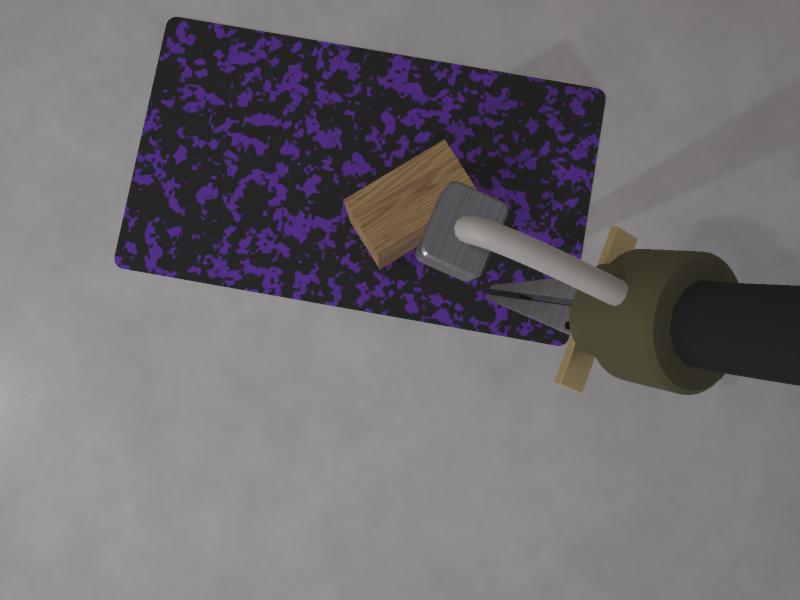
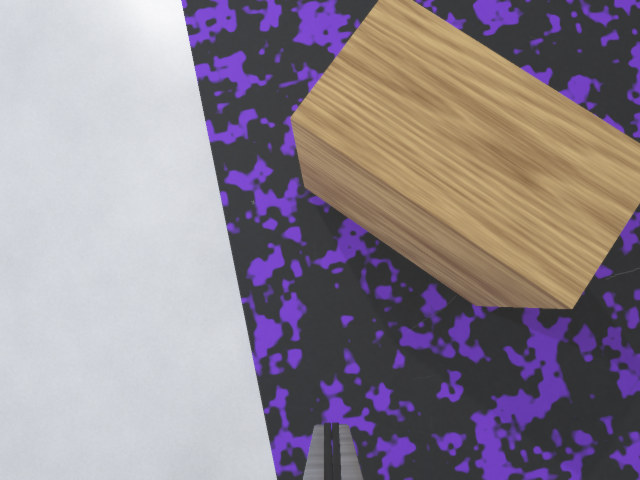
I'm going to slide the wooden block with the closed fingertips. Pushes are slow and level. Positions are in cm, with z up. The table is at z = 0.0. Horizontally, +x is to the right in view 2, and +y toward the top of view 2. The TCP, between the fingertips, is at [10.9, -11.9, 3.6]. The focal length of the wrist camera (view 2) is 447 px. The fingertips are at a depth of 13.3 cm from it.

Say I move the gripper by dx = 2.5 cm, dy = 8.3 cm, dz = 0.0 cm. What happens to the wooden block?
It slides, and turns clockwise by about 25° (seen from above).

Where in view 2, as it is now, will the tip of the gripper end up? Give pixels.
[408, 163]

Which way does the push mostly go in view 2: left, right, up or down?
up
